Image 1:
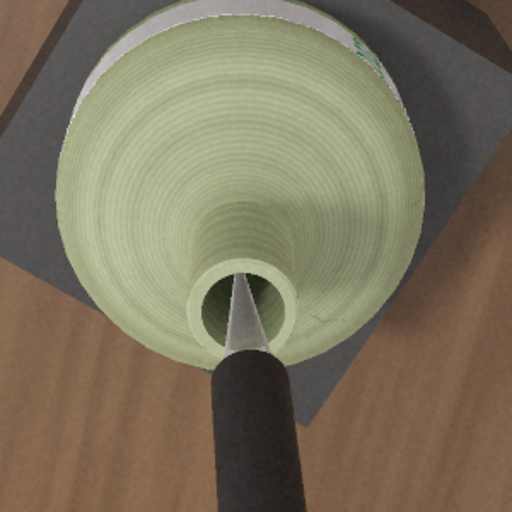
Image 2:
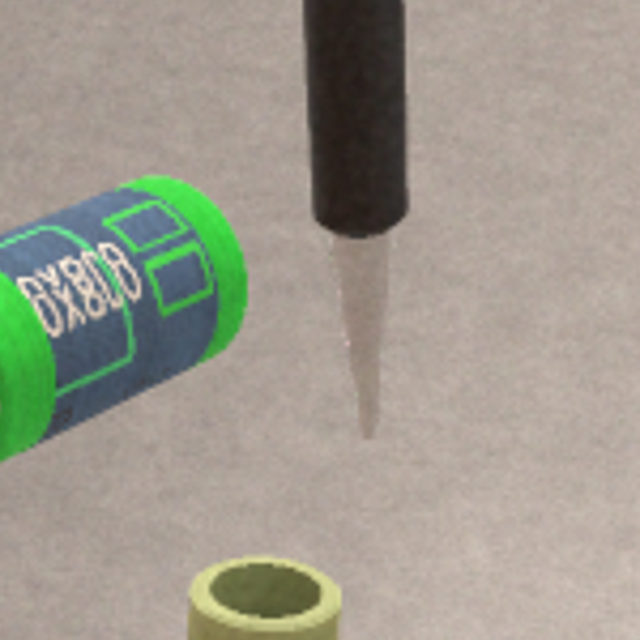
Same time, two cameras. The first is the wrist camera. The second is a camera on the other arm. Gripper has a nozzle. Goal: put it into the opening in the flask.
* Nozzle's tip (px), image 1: (239, 275)
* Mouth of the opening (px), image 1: (243, 312)
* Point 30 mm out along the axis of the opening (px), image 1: (246, 419)
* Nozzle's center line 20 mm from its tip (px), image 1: (248, 371)
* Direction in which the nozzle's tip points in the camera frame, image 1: [-0.04, -0.43, 0.90]
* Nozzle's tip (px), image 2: (368, 436)
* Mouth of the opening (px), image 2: (266, 590)
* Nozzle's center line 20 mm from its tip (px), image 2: (361, 235)
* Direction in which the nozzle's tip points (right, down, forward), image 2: [0.11, 0.80, 0.59]
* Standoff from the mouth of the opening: 13.3 mm
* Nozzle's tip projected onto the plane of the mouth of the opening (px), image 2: (357, 567)
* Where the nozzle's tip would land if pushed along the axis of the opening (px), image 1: (238, 235)

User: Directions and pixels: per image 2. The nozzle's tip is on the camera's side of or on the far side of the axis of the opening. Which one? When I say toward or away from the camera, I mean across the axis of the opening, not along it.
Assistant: Far side

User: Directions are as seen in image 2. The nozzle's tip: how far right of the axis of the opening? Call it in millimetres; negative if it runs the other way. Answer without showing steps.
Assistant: 8.1

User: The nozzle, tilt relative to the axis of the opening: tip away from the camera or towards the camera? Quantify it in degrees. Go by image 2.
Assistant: 7 degrees away

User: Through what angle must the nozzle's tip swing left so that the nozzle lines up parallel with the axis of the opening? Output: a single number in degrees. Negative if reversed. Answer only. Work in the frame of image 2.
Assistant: 6

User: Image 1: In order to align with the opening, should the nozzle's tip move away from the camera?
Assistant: Yes

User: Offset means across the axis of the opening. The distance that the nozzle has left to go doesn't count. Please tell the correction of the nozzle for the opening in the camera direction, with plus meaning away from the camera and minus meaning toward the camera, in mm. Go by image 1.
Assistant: +10.0 mm
